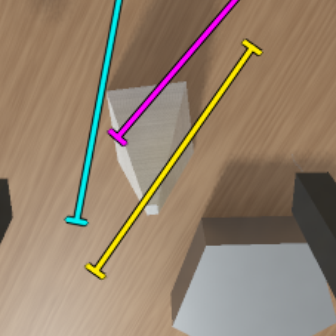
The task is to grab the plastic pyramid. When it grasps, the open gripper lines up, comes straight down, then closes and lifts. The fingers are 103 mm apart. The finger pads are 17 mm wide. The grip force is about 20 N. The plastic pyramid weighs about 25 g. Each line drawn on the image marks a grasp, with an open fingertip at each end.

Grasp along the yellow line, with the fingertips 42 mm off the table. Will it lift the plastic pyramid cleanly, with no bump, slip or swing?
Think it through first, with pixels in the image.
Open fingertips: [95, 271] and [252, 47]
Way in: clear.
The fingers overlap it by 20 mm from their tips.
Width at the pads: 17 mm
Once gripped, the pads press on it about 20° from head-on.
Weight: about 25 g
Center of mass: [151, 140], 1 mm horizontally from the middle of where it's gripped
The pads can hold that.
Answer: Yes
